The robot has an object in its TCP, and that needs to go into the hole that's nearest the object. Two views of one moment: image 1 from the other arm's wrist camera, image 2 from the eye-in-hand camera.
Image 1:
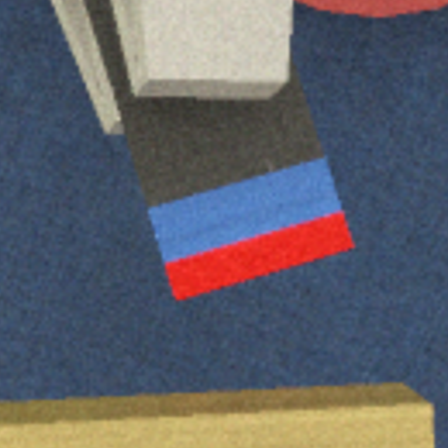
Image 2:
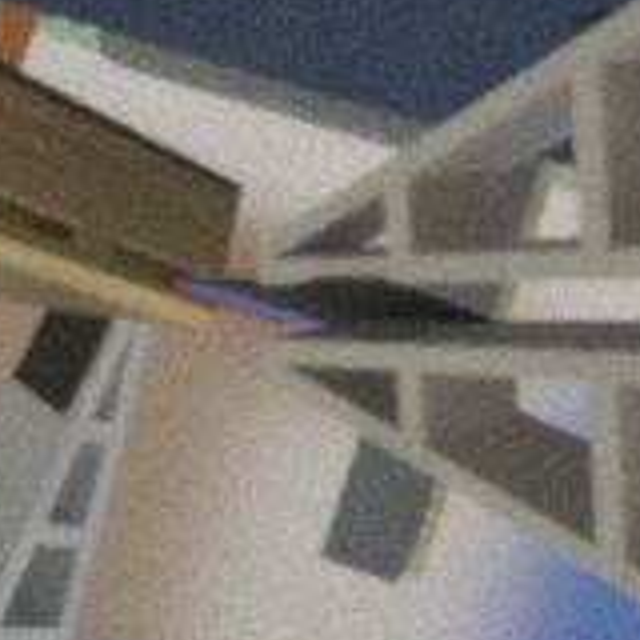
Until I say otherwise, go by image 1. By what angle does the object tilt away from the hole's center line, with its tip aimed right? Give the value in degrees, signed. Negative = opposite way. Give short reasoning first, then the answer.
Tip at [265, 274]
10 mm back along its center line: [236, 184]
If it were straight, that would be at [260, 180]
The difference has a component of 23.6 px left
At about 9.49 px/mm, that's 23.6 / 9.49 = 2.5 mm
Its rear end leans asin(2.5 / 10) = 14° that way, so its tip points right
So: +14
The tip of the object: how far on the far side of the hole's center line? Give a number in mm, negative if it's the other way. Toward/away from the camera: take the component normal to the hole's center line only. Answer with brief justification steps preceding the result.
Image 1: tip at [265, 274], hole at [284, 388]
Image 2: tip at [220, 300], hole at [164, 269]
Let g be the gap along the axis, d the offset away from image 1's camera, and s the offset to the right in image 1
s ≈ -1.5 mm
In image 1 it looks 12.1 mm out along the axis: 1.0 g - 0.02 d = 12.1
In image 2 it looks 3.1 mm across the axis (down is positive): -0.96 d + 0.28 s = 3.1
Solving: g = 12.0 mm, d = -3.7 mm
So: -3.7
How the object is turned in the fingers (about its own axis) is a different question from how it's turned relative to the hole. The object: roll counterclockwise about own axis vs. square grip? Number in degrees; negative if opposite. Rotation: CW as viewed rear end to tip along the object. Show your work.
Across its tip, its midline runs from [176, 301] to [352, 248]
Square in the fingers, that would run from [182, 294] to [341, 255]
So it's rolled about 21° clockwise
So: -21
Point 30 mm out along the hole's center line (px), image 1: [270, 114]
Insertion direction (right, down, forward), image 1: [0.05, 1.00, -0.05]
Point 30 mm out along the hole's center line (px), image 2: [354, 289]
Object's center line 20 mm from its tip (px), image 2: [328, 302]
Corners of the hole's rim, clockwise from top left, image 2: [113, 239], [215, 279], [211, 296], [108, 258]
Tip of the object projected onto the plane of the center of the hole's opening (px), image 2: [149, 291]
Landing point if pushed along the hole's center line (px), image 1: [270, 388]
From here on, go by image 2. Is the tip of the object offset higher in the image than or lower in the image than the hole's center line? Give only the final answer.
Lower
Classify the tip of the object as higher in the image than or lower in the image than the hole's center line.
Lower
